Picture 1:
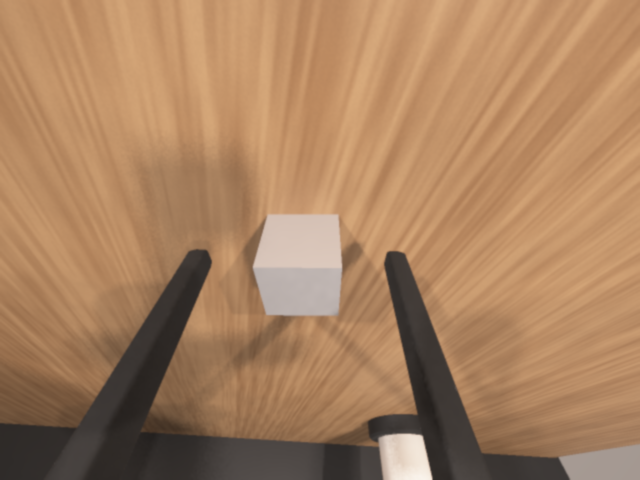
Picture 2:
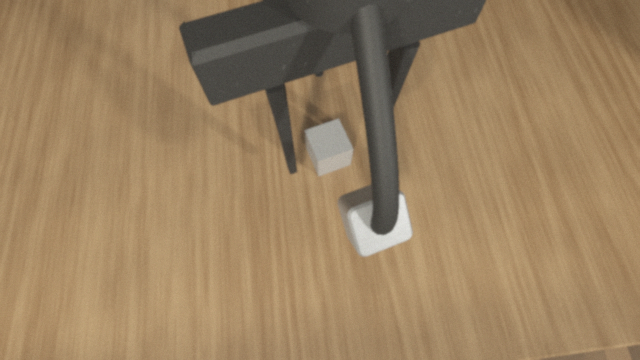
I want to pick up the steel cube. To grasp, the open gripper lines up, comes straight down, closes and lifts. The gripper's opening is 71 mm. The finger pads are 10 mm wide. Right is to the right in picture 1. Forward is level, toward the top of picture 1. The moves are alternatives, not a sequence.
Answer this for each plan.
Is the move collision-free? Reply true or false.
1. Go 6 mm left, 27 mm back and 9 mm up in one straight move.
true
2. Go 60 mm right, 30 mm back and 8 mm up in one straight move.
false
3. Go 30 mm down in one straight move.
false
